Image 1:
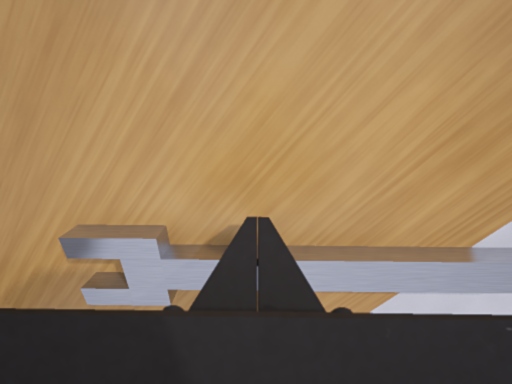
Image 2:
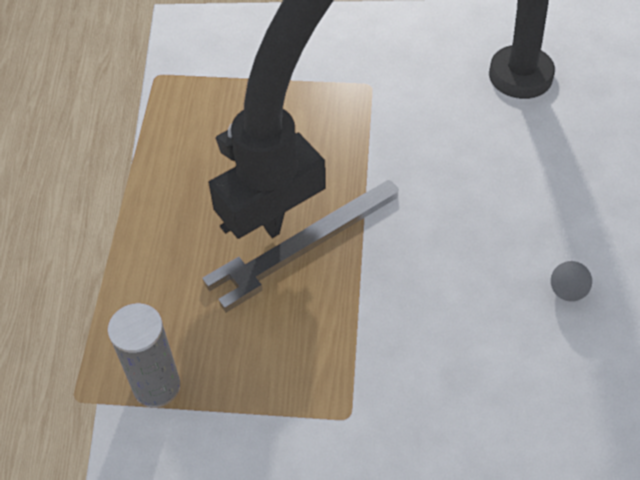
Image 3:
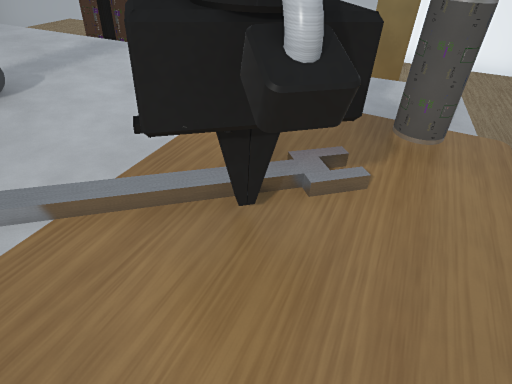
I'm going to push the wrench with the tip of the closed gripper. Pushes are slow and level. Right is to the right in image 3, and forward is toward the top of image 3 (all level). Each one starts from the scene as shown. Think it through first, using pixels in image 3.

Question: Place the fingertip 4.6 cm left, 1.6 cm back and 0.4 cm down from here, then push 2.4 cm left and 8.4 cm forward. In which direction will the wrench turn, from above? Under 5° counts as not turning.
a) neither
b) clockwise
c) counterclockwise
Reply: Center of mass: [212, 183]
Path: [176, 217] to [166, 155]
Looking along the push, its line passes 3.1 cm left of the center of mass.
Pushing on the left turns it clockwise.
Answer: b

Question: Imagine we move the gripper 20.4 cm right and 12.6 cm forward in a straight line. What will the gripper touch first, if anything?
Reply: Path of the gripper's tip: [244, 201] to [447, 135]
Height above the table: 0.9 cm to 0.9 cm
After 4.9 cm, a finger hits the wrench at [310, 181].
Answer: The wrench

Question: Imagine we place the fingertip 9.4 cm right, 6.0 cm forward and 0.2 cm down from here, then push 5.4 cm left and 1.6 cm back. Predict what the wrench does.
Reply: Center of mass: [212, 183]
Path: [355, 165] to [295, 172]
The line of the push goes through the center of mass.
That leaves almost no lever to turn it.
Answer: It slides along with almost no turn.

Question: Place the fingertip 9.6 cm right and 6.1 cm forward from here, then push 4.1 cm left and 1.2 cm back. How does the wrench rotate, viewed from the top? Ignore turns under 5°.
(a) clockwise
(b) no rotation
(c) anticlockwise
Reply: Center of mass: [212, 183]
Path: [357, 163] to [312, 169]
Looking along the push, its line passes 0.1 cm right of the center of mass.
That leaves almost no lever to turn it.
Answer: b

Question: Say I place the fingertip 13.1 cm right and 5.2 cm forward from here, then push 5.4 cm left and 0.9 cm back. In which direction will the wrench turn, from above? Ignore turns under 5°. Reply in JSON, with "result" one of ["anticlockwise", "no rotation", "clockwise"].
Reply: Center of mass: [212, 183]
Path: [401, 171] to [339, 174]
The line of the push goes through the center of mass.
That leaves almost no lever to turn it.
Answer: {"result": "no rotation"}
